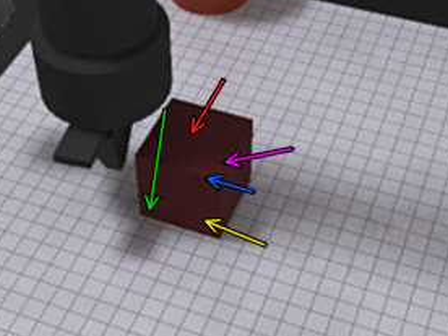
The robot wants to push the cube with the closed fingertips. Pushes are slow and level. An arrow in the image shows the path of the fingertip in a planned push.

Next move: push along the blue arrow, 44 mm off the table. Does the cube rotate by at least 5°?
Yes.
